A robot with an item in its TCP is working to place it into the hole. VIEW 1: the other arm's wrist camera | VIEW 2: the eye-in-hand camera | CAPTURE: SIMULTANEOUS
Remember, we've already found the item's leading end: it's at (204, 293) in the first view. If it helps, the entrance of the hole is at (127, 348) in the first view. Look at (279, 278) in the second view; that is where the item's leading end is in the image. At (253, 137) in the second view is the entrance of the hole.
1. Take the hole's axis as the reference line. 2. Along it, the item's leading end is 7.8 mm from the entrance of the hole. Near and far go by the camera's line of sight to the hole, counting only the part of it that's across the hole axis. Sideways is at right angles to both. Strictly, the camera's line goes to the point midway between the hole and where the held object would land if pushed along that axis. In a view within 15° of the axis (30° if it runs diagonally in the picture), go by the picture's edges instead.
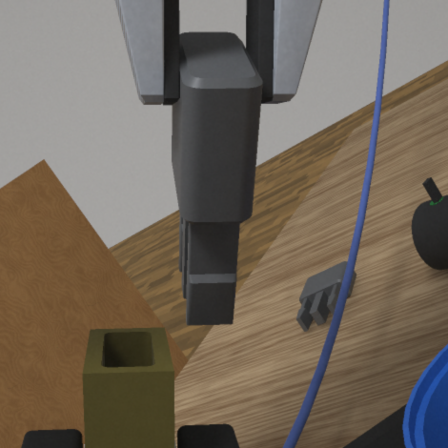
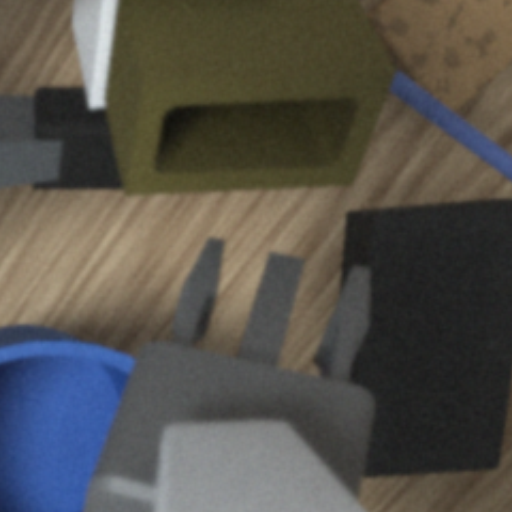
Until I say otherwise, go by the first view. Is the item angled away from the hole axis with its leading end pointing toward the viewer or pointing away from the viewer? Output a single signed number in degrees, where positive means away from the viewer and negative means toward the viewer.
22
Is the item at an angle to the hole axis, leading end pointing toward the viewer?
no
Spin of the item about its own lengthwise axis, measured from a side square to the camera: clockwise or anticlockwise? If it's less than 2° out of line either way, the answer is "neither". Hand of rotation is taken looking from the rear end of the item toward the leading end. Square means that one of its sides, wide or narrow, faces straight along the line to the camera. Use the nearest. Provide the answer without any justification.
anticlockwise
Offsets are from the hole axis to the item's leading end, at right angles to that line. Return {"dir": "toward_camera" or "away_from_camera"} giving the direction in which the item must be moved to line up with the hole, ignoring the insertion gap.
{"dir": "toward_camera"}
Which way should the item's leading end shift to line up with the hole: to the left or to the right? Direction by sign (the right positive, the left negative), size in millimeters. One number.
-13
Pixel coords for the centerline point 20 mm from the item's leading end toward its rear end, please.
(209, 185)
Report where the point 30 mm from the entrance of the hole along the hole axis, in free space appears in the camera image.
(123, 162)
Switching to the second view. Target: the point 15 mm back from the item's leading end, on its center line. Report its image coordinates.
(254, 366)
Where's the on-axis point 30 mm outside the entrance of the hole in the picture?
(322, 326)
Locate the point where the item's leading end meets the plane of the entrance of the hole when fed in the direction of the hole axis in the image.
(264, 235)
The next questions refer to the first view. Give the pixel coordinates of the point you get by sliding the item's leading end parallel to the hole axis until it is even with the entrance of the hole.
(204, 338)
